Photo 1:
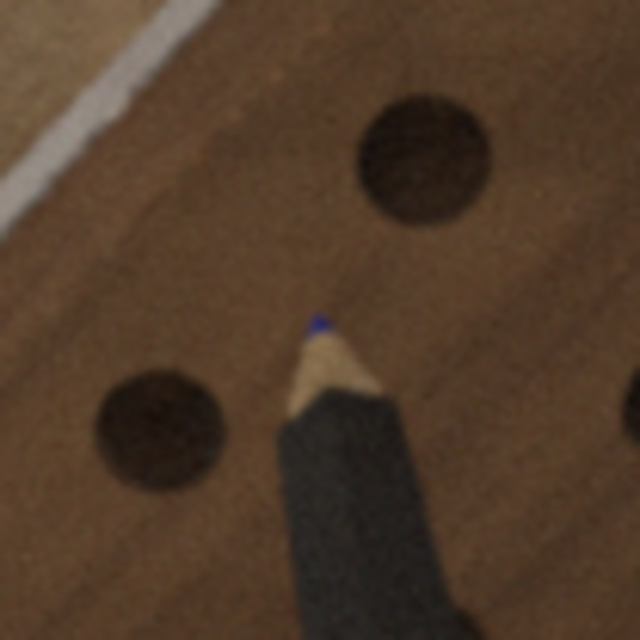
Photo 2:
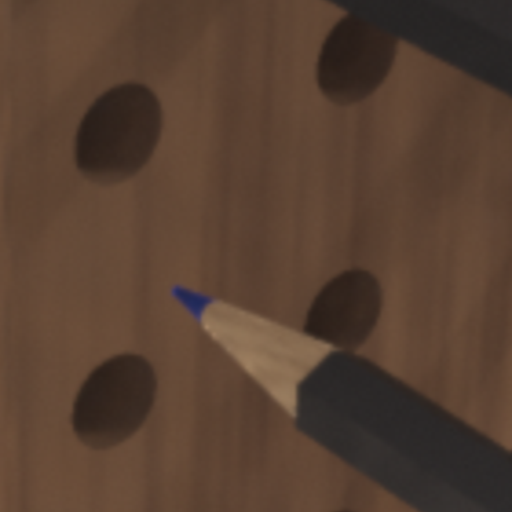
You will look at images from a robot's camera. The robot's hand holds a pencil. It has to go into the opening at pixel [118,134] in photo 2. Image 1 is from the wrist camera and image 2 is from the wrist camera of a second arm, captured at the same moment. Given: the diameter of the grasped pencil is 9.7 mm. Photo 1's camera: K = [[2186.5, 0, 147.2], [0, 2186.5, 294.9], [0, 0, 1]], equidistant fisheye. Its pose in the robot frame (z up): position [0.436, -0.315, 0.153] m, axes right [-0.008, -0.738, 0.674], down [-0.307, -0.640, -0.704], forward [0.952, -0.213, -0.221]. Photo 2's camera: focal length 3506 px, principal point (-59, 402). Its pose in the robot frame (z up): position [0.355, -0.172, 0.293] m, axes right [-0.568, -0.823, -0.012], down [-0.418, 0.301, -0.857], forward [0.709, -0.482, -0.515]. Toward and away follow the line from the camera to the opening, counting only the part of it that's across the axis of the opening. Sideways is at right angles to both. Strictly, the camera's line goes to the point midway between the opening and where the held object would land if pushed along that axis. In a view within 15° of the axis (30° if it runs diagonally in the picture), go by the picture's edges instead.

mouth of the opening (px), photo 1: (424, 161)
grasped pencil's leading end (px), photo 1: (319, 322)
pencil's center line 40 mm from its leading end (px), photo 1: (369, 567)
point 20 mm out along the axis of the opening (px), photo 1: (461, 232)
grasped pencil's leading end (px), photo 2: (175, 289)
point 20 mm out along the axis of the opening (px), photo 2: (246, 211)
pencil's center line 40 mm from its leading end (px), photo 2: (453, 474)
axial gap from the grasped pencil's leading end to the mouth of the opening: 9.1 mm
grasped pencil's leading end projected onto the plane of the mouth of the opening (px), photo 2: (119, 254)
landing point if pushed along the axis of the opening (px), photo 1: (309, 286)
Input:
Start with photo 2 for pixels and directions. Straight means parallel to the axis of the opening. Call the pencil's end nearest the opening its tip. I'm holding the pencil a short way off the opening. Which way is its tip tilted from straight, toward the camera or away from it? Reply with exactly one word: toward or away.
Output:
toward
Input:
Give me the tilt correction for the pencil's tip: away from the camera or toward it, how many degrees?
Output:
Away from the camera, 2°
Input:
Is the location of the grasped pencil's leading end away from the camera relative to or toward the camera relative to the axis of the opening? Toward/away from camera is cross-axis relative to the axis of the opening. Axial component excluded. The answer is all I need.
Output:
away
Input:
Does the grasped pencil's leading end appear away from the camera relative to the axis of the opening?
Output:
yes
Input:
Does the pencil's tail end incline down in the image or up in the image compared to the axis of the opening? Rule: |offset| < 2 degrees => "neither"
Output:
neither
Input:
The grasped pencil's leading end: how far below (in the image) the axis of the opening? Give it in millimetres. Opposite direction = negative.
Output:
10.0
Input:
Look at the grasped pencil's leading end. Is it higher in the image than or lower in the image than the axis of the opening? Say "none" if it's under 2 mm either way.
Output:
lower
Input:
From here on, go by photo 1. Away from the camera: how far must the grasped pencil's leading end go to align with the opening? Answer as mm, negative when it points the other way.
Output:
-6.3
